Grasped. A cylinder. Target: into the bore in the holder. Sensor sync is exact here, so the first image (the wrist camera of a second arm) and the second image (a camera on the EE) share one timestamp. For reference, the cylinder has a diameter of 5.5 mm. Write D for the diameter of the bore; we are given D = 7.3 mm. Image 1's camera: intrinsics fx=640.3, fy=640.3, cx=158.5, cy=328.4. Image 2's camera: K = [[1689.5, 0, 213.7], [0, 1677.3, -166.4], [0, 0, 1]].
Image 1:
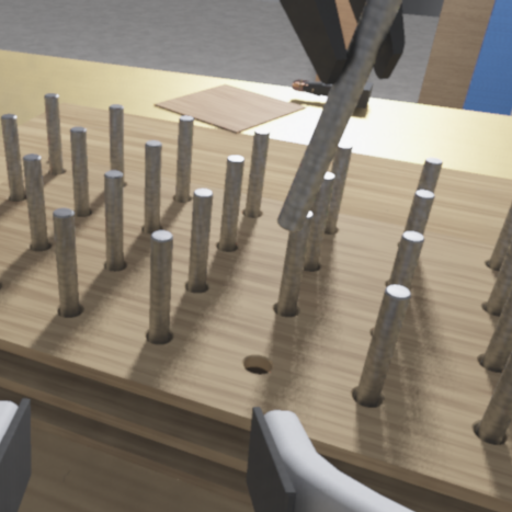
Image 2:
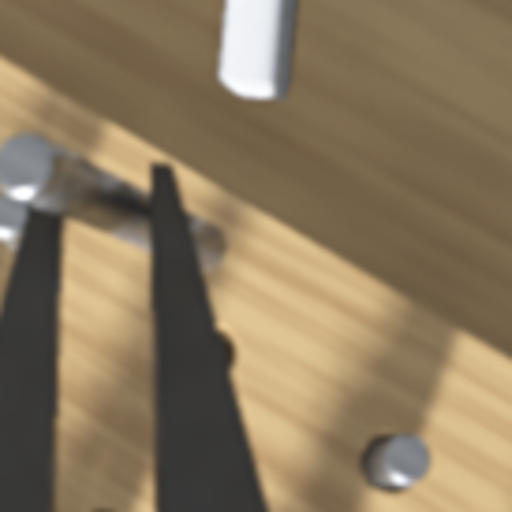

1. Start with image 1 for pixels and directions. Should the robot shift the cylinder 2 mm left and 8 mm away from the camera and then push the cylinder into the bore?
No. Tilt the cylinder's back end 13 deg left and 5 deg towards the camera, pivoting on its tip. Then make that move, and slide it straight in.
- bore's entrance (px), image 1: (257, 364)
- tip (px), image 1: (288, 226)
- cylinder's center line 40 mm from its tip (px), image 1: (376, 19)
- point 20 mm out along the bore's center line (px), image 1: (267, 298)
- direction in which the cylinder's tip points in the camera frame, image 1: [-0.26, 0.80, 0.55]
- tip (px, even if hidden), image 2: (205, 247)
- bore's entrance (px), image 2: (210, 352)
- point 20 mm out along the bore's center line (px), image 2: (205, 339)
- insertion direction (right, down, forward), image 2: [0.03, 0.37, 0.93]
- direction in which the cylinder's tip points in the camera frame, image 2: [0.27, 0.35, 0.90]
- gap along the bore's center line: 43 mm
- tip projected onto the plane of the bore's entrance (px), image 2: (215, 290)
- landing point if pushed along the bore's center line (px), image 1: (262, 385)
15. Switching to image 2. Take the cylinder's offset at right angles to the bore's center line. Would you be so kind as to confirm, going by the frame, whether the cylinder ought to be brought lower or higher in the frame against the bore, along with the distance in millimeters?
Lower, 8 mm
